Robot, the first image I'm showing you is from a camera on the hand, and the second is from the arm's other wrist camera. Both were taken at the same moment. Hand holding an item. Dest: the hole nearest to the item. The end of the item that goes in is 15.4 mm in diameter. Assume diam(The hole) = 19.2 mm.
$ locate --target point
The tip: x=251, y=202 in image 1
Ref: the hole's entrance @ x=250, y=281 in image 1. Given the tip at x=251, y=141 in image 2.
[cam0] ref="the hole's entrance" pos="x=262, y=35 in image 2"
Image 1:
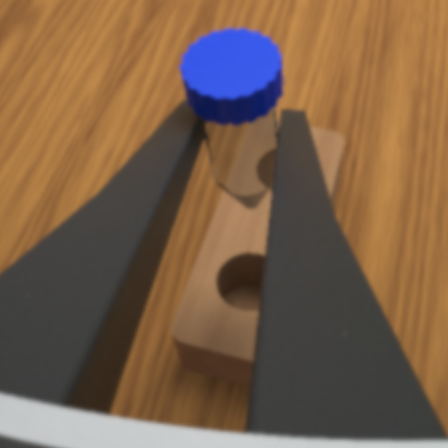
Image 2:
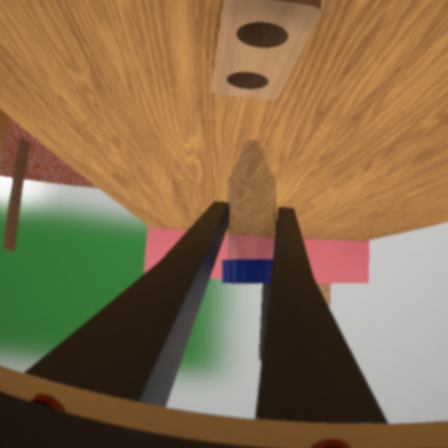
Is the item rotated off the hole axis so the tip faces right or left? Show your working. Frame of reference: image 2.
Tip at x=251, y=141
30 mm back along its center line: x=252, y=231
If it were straight, that would be at x=246, y=231
The difference has a component of 6.0 px right
At about 3.15 px/mm, that's 6.0 / 3.15 = 1.9 mm
Its tail end leans asin(1.9 / 30) = 4° that way, so its tip points left
Final answer: left
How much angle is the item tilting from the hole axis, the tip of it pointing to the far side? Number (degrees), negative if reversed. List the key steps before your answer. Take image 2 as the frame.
If it were straight, the item would be seen about 74° from end-on
It's seen about 73° from end-on
Its tail end leans 74 - 73 = 1° to the near side, so its tip points to the far side
Final answer: 1
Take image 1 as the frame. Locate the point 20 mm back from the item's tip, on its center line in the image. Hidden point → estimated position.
x=243, y=150
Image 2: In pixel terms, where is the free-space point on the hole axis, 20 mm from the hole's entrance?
x=258, y=85
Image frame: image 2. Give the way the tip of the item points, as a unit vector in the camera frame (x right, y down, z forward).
[-0.02, -0.95, 0.31]
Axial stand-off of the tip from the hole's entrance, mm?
40.3 mm
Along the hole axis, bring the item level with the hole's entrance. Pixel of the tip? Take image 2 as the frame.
x=258, y=35
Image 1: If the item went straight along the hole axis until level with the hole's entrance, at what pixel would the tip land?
x=254, y=281
